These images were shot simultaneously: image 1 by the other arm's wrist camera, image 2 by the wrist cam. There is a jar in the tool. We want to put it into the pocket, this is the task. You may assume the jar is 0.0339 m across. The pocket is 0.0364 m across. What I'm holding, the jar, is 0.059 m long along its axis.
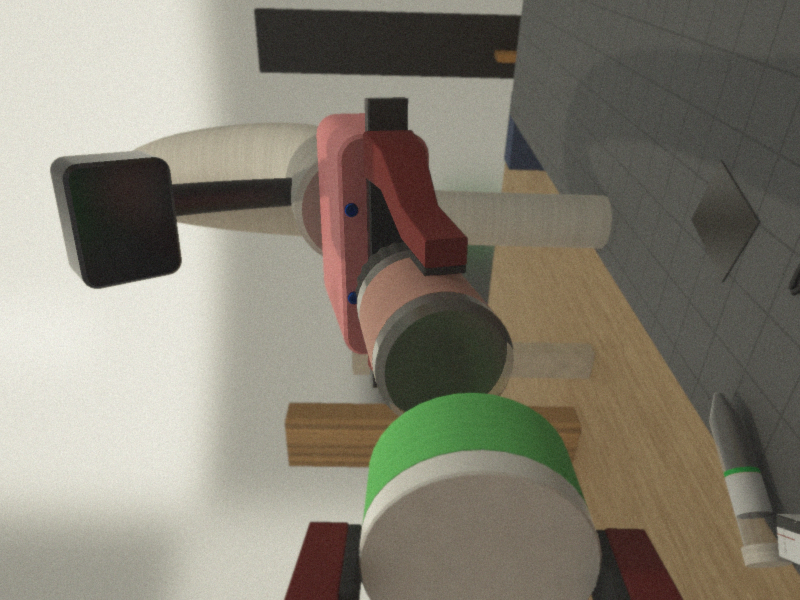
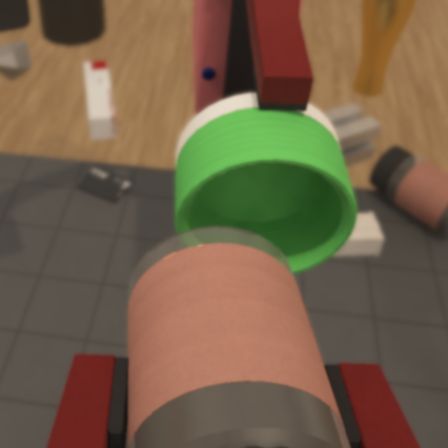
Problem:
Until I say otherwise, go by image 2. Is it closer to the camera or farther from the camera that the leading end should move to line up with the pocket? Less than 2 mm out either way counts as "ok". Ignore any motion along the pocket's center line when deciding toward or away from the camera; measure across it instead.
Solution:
farther

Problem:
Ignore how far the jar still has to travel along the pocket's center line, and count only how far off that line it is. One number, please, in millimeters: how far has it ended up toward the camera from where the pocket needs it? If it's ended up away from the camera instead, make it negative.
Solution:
+6.1 mm

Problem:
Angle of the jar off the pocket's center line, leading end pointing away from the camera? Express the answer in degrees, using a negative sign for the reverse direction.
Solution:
10

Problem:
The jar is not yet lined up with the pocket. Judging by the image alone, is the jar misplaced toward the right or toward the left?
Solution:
Toward the left

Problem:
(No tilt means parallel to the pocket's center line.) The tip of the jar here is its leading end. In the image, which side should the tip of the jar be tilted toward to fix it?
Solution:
Right

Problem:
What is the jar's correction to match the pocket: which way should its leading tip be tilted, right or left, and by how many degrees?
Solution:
Right, 5 degrees
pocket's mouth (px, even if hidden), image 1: (468, 477)
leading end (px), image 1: (447, 369)
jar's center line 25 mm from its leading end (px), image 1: (426, 329)
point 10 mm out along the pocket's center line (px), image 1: (465, 447)
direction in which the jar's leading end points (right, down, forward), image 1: [0.16, 0.34, -0.93]
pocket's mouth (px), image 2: (265, 224)
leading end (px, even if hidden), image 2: (210, 285)
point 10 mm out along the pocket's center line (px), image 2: (269, 258)
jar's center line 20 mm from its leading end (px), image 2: (222, 363)
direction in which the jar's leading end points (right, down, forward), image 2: [-0.03, -0.49, 0.87]
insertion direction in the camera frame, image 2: [0.03, -0.65, 0.76]
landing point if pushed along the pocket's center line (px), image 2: (206, 210)
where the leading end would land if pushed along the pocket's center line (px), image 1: (452, 422)
